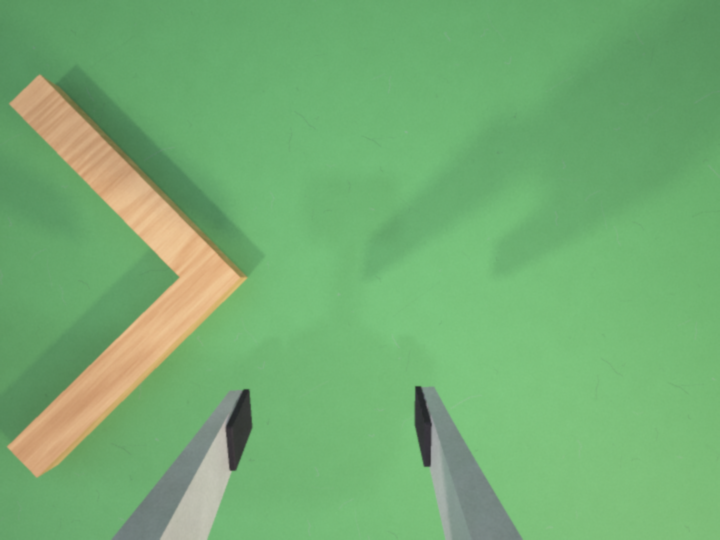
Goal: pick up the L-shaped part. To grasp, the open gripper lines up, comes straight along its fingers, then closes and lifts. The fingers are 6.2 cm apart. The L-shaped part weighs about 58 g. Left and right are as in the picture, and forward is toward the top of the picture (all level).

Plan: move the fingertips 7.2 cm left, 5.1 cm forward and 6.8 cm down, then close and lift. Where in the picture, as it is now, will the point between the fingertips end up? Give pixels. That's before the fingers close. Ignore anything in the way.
(203, 274)

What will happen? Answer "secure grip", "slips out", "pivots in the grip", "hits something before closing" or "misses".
secure grip
